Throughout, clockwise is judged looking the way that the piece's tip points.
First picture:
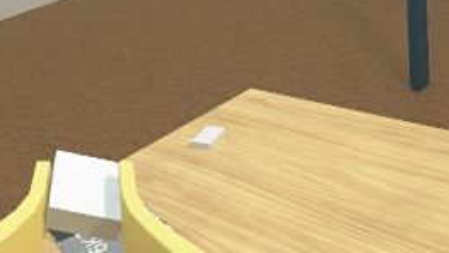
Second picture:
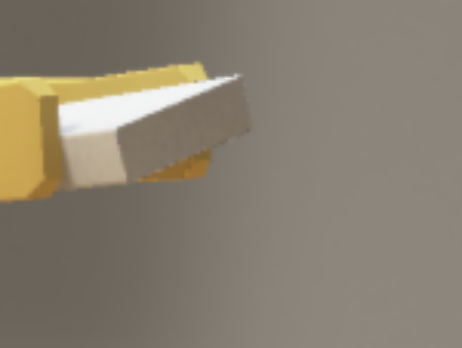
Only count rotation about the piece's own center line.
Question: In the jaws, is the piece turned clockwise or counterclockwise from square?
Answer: Clockwise

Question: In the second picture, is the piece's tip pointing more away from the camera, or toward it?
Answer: Toward

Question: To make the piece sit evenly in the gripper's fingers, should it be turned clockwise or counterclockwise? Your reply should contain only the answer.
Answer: Counterclockwise

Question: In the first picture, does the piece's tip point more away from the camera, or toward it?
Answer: Away
